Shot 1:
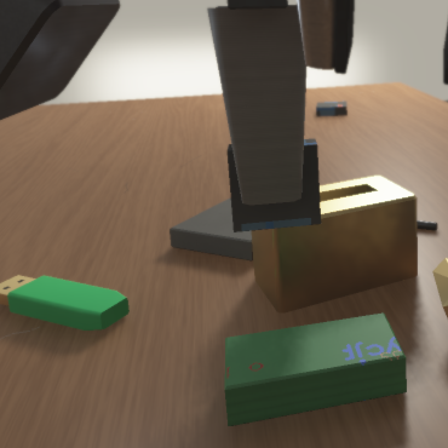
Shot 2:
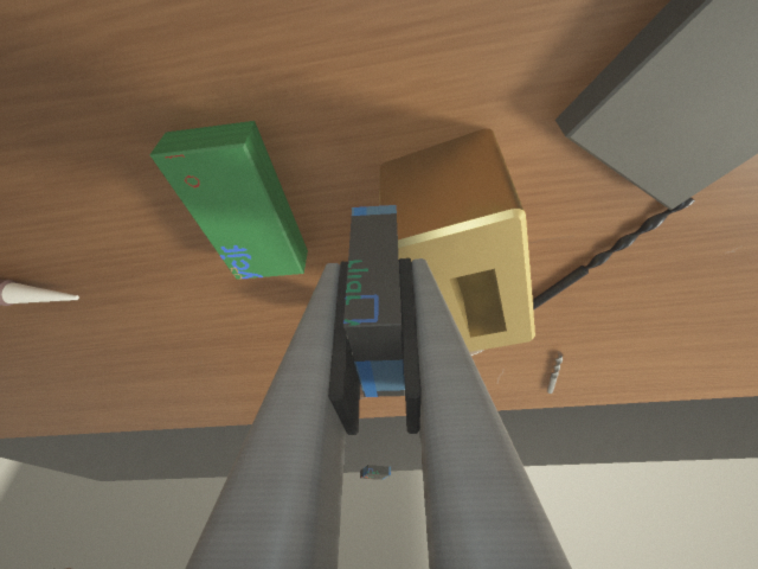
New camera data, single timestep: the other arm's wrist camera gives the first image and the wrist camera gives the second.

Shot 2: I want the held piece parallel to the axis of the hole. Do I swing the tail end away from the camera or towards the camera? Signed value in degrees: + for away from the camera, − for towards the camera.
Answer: 0
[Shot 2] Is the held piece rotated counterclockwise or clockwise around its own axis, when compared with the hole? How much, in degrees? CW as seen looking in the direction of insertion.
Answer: clockwise, 17°
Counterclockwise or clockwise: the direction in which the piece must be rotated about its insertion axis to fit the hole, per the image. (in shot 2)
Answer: counterclockwise
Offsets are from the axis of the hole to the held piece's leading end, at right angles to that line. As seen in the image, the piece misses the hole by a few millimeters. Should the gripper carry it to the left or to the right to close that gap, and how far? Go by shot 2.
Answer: To the right, 22 mm
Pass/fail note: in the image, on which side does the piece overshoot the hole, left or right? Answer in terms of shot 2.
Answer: Left
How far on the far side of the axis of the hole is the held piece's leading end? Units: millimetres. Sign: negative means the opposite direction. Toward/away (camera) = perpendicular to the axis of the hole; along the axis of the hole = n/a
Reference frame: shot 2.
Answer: -25
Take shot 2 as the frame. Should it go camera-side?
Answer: No.
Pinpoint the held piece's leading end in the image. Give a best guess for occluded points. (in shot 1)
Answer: (277, 223)
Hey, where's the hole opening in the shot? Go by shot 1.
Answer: (337, 193)
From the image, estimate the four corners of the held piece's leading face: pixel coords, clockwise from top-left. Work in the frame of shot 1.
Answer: (234, 223), (319, 215), (321, 224), (233, 232)
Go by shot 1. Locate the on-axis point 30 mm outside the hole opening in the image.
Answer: (334, 114)
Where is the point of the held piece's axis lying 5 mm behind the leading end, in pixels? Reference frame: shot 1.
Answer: (276, 208)
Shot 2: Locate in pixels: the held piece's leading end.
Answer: (379, 255)
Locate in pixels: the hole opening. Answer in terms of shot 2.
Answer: (481, 307)
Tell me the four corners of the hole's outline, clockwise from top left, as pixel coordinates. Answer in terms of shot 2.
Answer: (449, 279), (494, 268), (507, 331), (470, 337)
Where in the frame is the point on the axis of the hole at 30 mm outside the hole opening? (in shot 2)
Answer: (506, 425)
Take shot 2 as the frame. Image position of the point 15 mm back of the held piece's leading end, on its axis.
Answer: (379, 312)
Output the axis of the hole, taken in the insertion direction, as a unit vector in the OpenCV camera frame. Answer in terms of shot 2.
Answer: [0.00, -0.78, 0.62]
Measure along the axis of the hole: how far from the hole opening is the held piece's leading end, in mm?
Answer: 0 mm
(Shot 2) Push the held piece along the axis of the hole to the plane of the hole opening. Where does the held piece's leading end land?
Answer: (379, 254)
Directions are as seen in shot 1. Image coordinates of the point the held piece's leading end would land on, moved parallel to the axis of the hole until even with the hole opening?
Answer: (277, 224)
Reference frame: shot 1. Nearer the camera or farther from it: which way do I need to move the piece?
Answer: Farther from it.
